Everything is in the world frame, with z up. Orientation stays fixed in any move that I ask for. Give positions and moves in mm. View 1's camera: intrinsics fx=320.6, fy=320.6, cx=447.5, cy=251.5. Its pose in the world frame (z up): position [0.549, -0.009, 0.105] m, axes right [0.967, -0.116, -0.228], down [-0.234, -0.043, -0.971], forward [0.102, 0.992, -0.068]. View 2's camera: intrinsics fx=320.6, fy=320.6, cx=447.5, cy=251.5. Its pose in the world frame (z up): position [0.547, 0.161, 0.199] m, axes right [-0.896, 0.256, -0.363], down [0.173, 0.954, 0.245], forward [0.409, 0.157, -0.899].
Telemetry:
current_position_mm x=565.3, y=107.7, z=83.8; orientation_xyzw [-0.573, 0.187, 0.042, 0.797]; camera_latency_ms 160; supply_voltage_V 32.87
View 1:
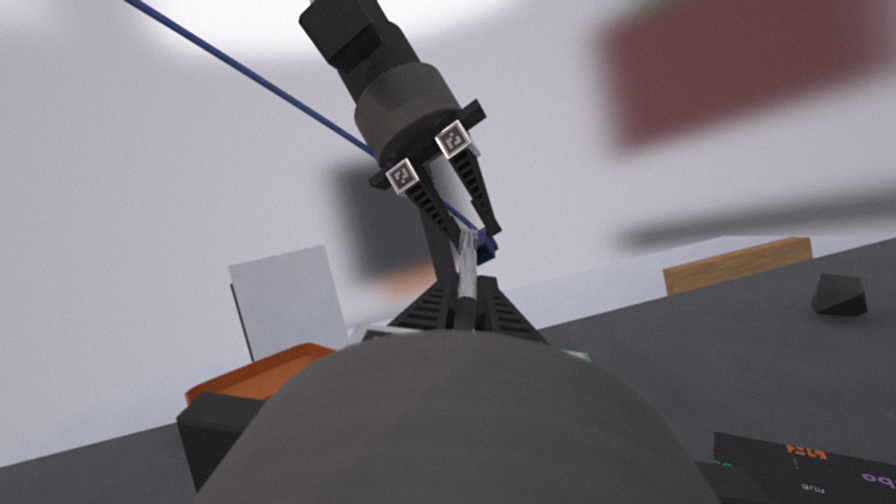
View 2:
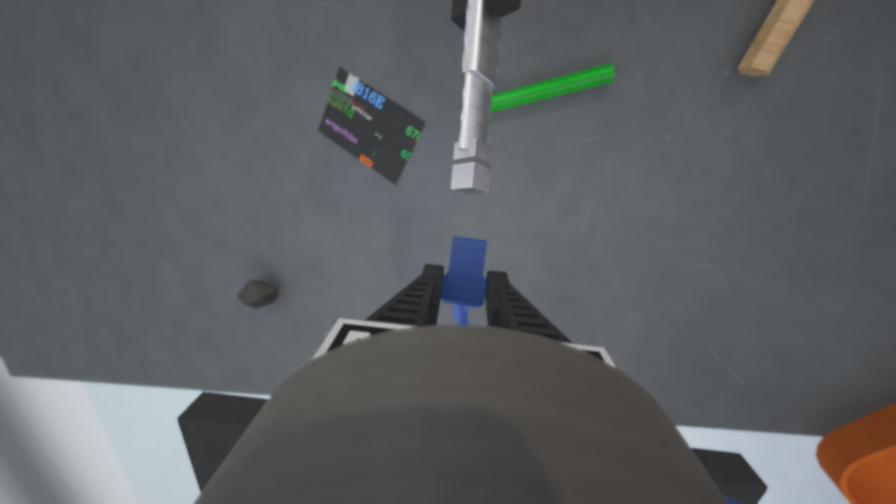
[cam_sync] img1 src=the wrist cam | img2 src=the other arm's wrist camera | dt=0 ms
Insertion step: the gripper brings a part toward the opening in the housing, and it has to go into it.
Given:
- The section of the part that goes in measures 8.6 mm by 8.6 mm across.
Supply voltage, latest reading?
32.87 V
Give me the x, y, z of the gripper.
x=565.3, y=107.7, z=83.8
